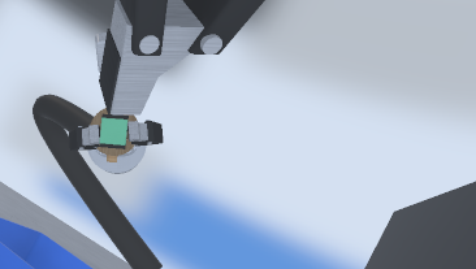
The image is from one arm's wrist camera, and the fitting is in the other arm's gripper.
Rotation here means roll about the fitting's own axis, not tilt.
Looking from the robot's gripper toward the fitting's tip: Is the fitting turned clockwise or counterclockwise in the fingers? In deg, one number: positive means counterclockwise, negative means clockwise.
10

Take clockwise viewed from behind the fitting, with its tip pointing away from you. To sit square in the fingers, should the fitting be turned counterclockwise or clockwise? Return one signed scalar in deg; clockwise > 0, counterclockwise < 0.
10
